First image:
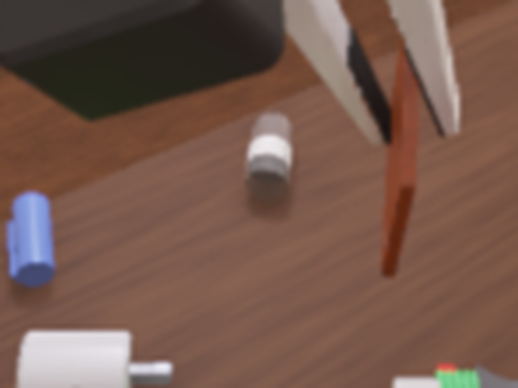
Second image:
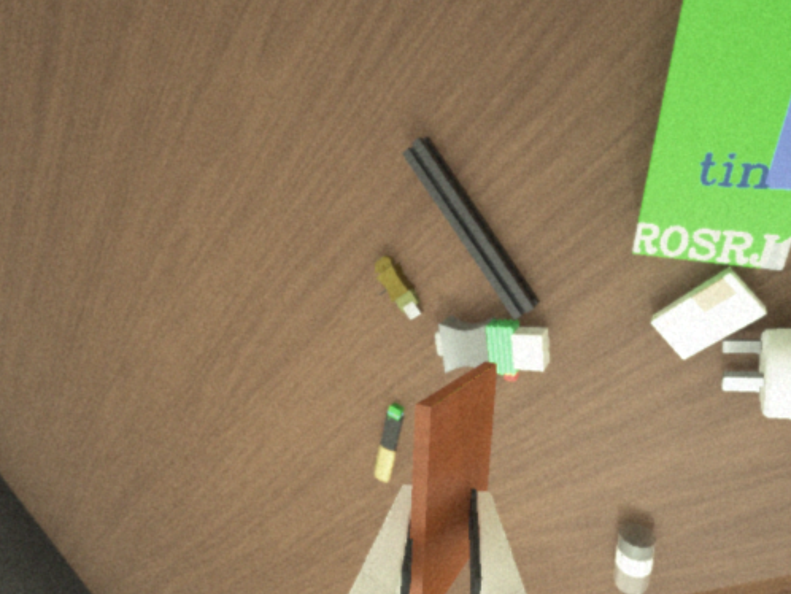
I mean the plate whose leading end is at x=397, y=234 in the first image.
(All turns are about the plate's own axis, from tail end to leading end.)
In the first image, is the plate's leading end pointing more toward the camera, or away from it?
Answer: toward
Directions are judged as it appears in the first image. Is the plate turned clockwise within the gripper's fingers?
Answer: yes
